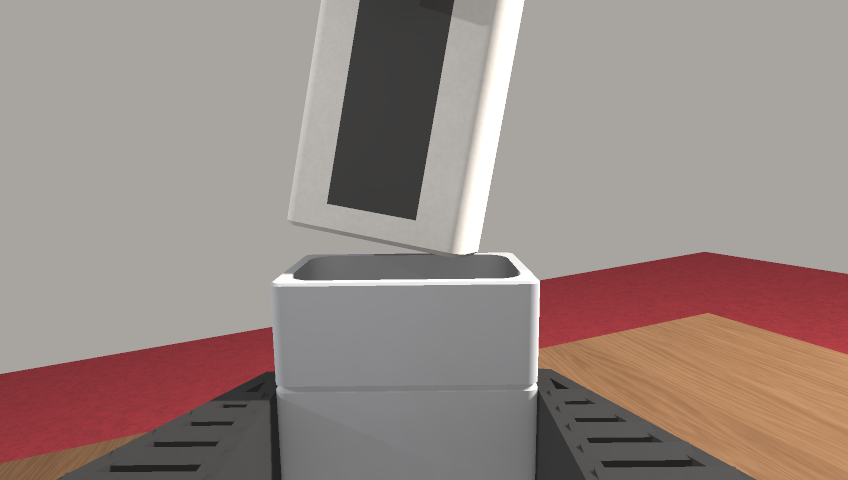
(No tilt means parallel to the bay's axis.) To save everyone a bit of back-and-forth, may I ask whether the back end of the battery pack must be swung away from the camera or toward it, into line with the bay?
Toward
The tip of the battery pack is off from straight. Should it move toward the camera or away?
away
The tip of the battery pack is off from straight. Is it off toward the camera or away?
toward
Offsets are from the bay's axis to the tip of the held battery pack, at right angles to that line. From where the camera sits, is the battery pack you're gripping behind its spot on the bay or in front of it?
Behind
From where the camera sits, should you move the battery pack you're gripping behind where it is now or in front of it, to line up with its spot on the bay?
In front
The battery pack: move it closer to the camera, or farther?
Closer
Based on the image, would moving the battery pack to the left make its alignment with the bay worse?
Yes
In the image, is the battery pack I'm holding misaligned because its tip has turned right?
No
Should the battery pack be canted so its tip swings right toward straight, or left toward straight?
Right
